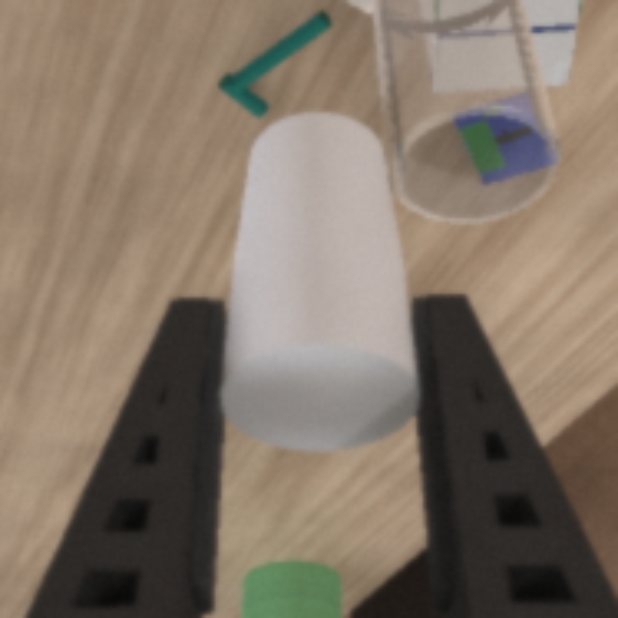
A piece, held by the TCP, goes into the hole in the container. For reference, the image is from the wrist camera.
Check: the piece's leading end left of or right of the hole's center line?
left

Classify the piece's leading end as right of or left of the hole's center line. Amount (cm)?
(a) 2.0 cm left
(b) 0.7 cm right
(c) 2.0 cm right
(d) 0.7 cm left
a

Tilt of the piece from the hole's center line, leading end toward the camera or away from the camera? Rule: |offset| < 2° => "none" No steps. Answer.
none

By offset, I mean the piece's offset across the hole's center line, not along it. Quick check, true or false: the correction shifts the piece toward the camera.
False

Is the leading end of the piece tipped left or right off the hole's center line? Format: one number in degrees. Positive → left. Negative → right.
-1
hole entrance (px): [474, 169]
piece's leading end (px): [317, 161]
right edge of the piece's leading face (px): [383, 155]
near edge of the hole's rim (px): [473, 115]
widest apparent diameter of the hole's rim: 153 px
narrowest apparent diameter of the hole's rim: 102 px
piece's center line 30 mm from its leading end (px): [319, 356]
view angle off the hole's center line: 47°
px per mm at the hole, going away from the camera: 5.1
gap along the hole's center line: 0.2 cm
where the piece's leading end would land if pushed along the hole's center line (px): [316, 152]
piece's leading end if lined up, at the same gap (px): [476, 178]
